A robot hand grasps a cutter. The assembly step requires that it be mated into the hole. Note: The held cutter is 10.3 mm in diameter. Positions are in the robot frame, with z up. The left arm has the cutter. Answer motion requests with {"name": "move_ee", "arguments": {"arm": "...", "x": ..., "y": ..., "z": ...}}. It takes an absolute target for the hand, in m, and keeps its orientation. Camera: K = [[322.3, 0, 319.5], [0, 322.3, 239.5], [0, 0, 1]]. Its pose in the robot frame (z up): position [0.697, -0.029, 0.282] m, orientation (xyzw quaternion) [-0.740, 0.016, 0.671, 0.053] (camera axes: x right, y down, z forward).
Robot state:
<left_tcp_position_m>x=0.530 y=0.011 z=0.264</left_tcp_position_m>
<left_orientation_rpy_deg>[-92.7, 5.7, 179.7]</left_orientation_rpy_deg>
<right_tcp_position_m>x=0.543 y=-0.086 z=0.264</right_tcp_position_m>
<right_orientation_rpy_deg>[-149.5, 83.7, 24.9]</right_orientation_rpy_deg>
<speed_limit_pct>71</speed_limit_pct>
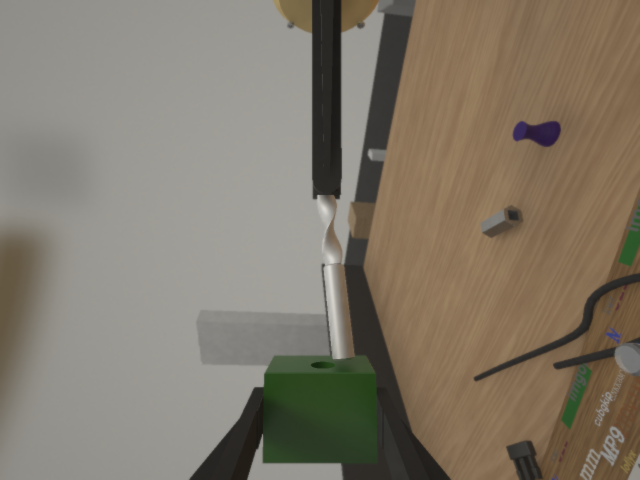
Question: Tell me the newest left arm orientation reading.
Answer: [-92.7, 5.7, 179.7]
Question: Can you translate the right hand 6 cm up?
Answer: {"name": "move_ee", "arguments": {"arm": "right", "x": 0.543, "y": -0.086, "z": 0.324}}
